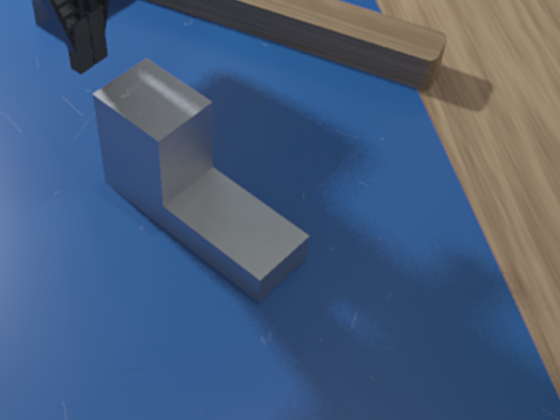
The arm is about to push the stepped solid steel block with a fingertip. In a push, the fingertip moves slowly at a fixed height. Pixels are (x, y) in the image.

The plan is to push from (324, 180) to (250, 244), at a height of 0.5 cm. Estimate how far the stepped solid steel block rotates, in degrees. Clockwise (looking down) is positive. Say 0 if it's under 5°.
23
